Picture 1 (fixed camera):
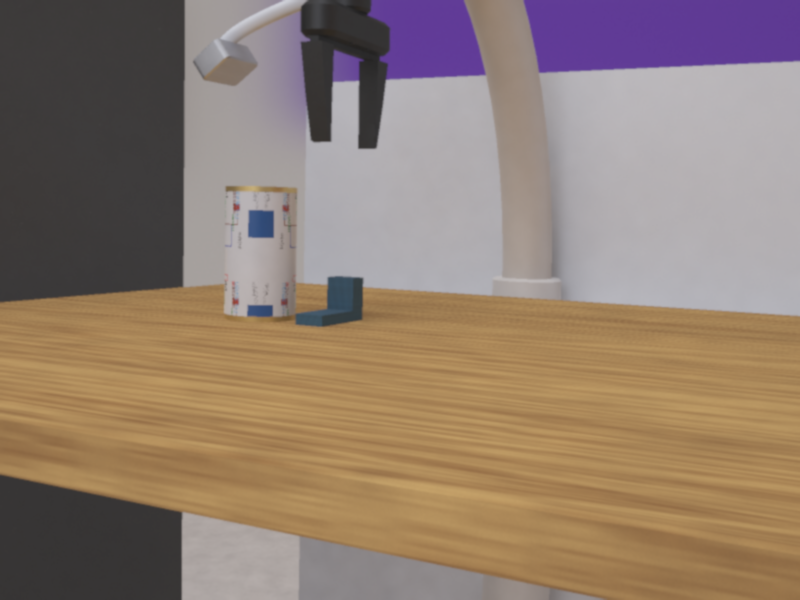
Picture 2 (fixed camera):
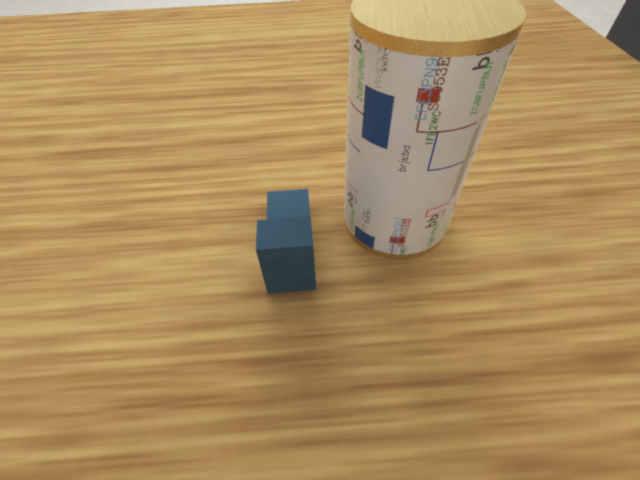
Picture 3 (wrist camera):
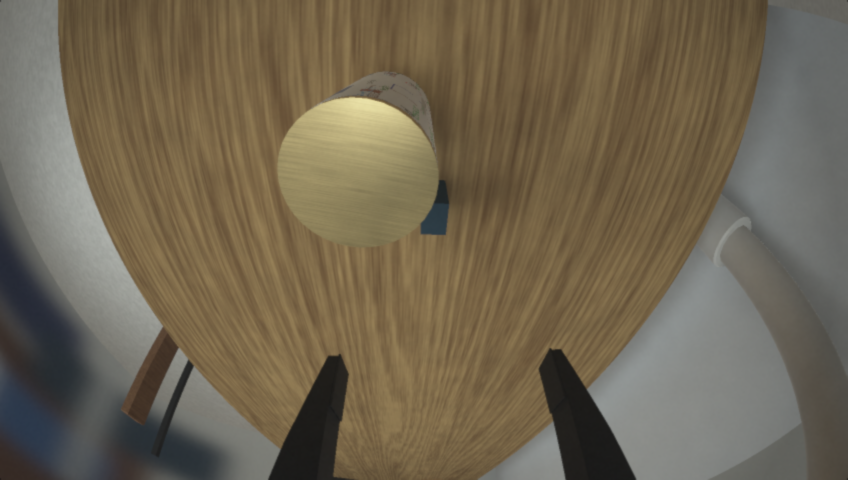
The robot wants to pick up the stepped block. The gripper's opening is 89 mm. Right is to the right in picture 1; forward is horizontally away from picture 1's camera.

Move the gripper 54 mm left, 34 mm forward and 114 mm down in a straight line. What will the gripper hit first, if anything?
The can
